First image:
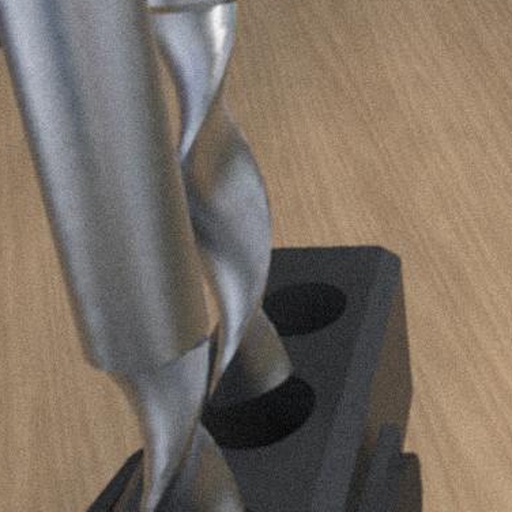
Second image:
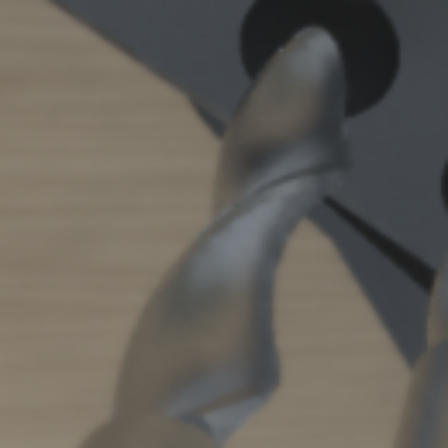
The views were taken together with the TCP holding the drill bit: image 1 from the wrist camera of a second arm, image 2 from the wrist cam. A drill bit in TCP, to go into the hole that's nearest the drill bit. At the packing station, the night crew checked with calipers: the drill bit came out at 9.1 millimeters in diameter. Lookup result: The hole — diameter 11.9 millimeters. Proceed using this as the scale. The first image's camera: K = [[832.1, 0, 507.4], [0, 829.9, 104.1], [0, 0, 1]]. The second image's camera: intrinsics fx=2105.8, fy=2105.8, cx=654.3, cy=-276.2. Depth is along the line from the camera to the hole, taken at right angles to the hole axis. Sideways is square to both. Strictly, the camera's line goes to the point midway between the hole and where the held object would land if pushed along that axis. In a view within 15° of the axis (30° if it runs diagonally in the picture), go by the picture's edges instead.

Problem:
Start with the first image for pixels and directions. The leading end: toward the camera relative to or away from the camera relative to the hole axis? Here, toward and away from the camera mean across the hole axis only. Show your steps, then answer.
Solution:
The first image: leading end at x=251, y=385, hole at x=258, y=409
The second image: leading end at x=317, y=82, hole at x=319, y=49
Let g be the gap along the axis, d the offset away from the first image's camera, and s the offset to the right in the first image
s ≈ -0.3 mm
In the first image it looks 2.5 mm out along the axis: 0.78 g + 0.62 d = 2.5
In the second image it looks 0.8 mm across the axis (right is positive): -0.99 d - 0.11 s = 0.8
Solving: g = 3.8 mm, d = -0.8 mm
Answer: toward

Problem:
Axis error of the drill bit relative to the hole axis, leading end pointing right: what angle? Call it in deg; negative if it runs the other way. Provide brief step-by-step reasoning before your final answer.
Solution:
Leading end at x=251, y=385
30 mm back along its center line: x=204, y=119
If it were straight, that would be at x=204, y=119
The difference has a component of 0.0 px left
At about 11.62 px/mm, that's 0.0 / 11.62 = 0.0 mm
Its back end leans asin(0.0 / 30) = 0° that way
Answer: 0

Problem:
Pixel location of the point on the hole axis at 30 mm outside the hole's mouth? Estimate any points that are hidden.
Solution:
x=214, y=153

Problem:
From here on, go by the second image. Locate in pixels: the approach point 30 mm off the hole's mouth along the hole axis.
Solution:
x=217, y=297

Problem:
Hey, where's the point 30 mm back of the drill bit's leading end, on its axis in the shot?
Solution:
x=212, y=344

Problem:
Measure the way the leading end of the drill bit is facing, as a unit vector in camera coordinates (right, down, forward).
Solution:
[0.05, -0.35, 0.94]

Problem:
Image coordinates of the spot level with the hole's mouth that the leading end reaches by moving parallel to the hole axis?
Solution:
x=328, y=55

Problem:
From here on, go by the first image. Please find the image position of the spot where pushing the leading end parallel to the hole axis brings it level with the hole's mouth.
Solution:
x=256, y=414
